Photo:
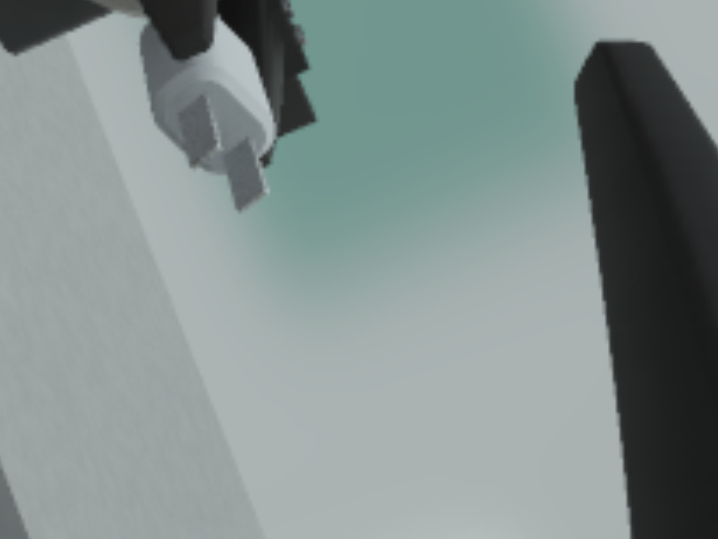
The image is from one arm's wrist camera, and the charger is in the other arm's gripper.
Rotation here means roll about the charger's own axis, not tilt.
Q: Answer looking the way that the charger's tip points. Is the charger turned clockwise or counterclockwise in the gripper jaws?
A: clockwise
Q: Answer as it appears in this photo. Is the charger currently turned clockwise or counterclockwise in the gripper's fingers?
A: counterclockwise
